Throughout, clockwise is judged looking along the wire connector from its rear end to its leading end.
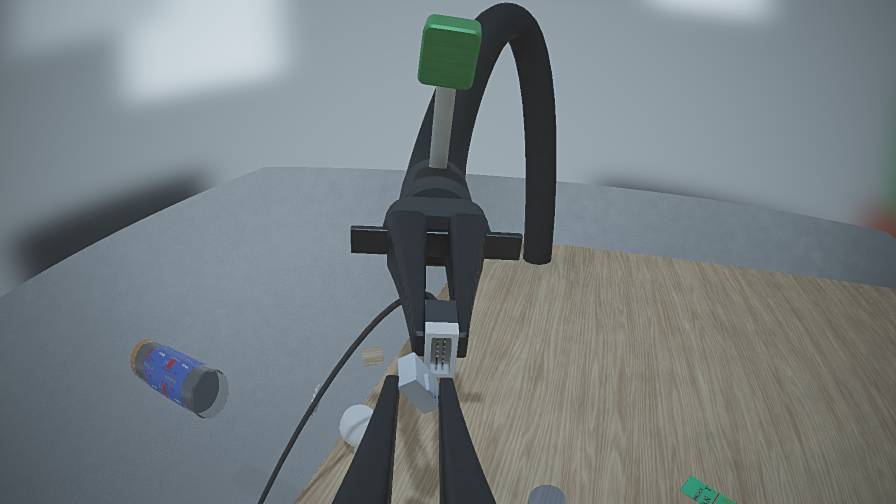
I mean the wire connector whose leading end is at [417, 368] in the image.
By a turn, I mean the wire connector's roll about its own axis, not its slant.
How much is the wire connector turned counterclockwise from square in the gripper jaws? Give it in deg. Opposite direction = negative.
32

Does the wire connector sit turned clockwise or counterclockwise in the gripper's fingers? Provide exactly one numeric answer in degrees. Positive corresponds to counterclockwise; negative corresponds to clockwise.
32
